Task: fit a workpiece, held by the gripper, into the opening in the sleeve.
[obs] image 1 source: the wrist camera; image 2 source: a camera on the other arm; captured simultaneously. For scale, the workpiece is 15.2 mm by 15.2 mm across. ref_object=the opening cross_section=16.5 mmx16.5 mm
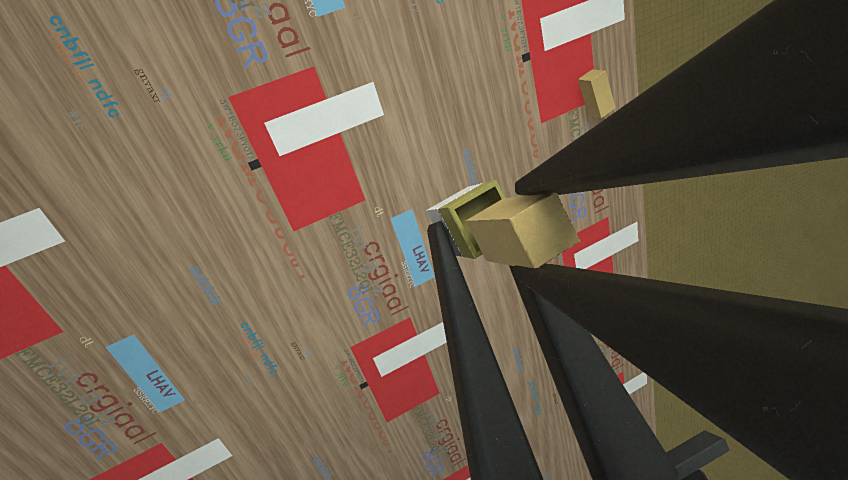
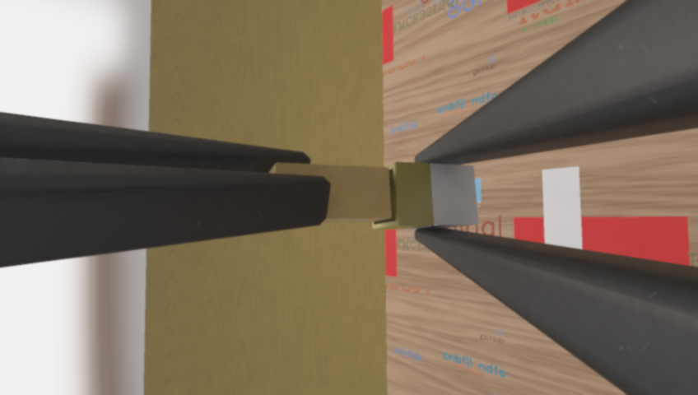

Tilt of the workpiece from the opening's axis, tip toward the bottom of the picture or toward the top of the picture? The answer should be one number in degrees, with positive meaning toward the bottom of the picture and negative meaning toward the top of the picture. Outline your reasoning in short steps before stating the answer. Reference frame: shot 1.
Tip at [494, 229]
30 mm back along its center line: [538, 230]
If it were straight, that would be at [538, 230]
The difference has a component of 0.0 px toward the top of the picture
At about 3.71 px/mm, that's 0.0 / 3.71 = 0.0 mm
Its tail end leans asin(0.0 / 30) = 0° that way
=> 0
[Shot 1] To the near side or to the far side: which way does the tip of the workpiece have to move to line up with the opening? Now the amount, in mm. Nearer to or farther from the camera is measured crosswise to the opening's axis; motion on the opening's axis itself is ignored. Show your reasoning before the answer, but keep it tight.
Shot 1: tip at [494, 229], opening at [486, 219]
Shot 2: tip at [380, 196], opening at [382, 197]
Let g be the gap along the axis, d the offset away from shot 1's camera, and s the offset downward in shot 1
s ≈ 3.5 mm
In shot 1 it looks 2.7 mm out along the axis: 0.37 g + 0.93 d - 0.03 s = 2.7
In shot 2 it looks 0.9 mm out along the axis: 0.9 g - 0.15 d - 0.4 s = 0.9
Solving: g = 2.9 mm, d = 1.9 mm
=> Near side, 1.9 mm
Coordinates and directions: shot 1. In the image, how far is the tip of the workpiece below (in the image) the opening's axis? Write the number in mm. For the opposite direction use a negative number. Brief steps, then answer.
Tip at [494, 229], opening at [486, 219]
Gap along the axis ≈ 2.9 mm
Pushed straight in, it lands at [491, 229]
Its miss has a component of 10.5 px toward the bottom of the picture
Scale that way ≈ 2.96 px/mm
Offset = 10.5 / 2.96 = 3.5 mm
=> +3.5
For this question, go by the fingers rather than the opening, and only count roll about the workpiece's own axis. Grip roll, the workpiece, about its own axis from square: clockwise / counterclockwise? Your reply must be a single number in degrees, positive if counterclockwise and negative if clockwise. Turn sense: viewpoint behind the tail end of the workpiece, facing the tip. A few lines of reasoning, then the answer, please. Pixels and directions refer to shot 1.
Across its tip, its midline runs from [484, 209] to [504, 249]
Square in the fingers, that would run from [494, 206] to [494, 252]
So it's rolled about 30° counterclockwise
=> +30
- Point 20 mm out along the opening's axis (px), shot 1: [511, 218]
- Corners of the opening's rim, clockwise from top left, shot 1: [454, 209], [495, 186], [516, 228], [477, 252]
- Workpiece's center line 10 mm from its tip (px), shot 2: [350, 195]
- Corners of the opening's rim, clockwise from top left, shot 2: [371, 177], [393, 167], [395, 220], [373, 224]
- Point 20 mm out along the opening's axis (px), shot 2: [324, 197]
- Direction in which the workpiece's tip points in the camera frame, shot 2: [0.94, 0.01, 0.35]
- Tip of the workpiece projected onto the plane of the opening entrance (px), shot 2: [388, 196]
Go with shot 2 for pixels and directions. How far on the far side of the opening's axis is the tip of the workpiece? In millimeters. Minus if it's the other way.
-3.9
